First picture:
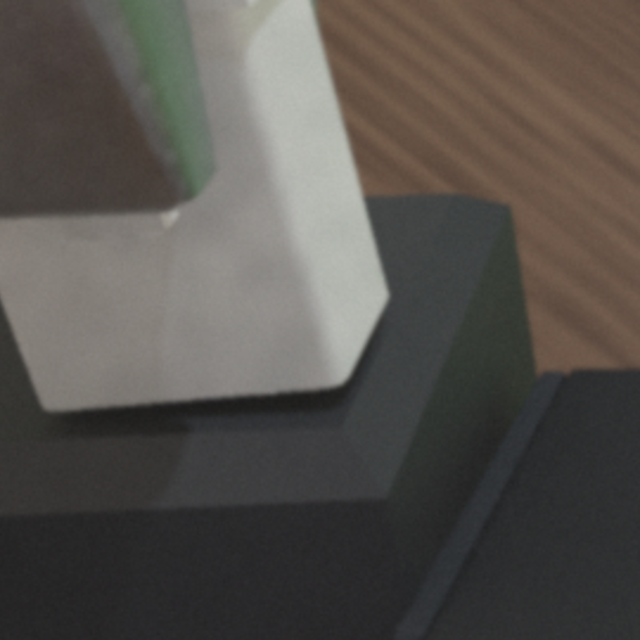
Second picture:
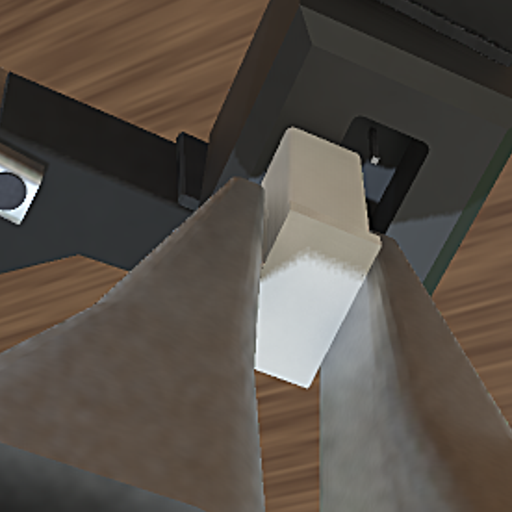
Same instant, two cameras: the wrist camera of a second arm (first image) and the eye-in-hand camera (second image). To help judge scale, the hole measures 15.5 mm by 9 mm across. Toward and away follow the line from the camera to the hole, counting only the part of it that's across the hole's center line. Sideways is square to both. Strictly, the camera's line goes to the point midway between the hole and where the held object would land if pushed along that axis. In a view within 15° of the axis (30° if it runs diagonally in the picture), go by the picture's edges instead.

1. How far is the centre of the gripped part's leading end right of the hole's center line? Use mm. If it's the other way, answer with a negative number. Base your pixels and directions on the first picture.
0.4
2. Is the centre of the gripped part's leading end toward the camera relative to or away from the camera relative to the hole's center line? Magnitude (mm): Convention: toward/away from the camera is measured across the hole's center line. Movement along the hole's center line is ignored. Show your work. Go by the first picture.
The first picture: tip at (224, 352), hole at (202, 302)
The second picture: tip at (297, 199), hole at (363, 189)
Let g be the gap along the axis, d the offset away from the first picture's camera, and s the offset to the right in the first picture
s ≈ 0.4 mm
In the first picture it looks -2.8 mm out along the axis: 0.86 g + 0.51 d = -2.8
In the second picture it looks -7.1 mm across the axis (right is positive): 1.0 d - 0.03 s = -7.1
Solving: g = 0.9 mm, d = -7.1 mm
Answer: Toward, 7.1 mm
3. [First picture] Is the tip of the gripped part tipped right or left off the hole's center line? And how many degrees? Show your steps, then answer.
Tip at (224, 352)
10 mm back along its center line: (171, 187)
If it were straight, that would be at (182, 186)
The difference has a component of 11.3 px left
At about 22.88 px/mm, that's 11.3 / 22.88 = 0.5 mm
Its tail end leans asin(0.5 / 10) = 3° that way, so its tip points right
Answer: Right, 3°
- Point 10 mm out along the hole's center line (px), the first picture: (162, 144)
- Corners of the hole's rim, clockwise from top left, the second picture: (355, 112), (432, 145), (370, 261), (296, 232)
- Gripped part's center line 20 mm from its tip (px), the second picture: (299, 285)
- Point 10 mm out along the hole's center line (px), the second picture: (366, 233)
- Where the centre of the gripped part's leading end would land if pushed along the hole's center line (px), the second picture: (297, 195)
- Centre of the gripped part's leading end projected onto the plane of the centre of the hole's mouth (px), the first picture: (227, 366)
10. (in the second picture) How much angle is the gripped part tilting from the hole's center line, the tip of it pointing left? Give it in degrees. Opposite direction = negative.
1
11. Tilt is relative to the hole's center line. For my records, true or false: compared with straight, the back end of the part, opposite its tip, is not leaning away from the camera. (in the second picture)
True
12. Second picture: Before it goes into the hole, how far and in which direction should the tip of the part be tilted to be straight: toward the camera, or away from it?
3° toward the camera
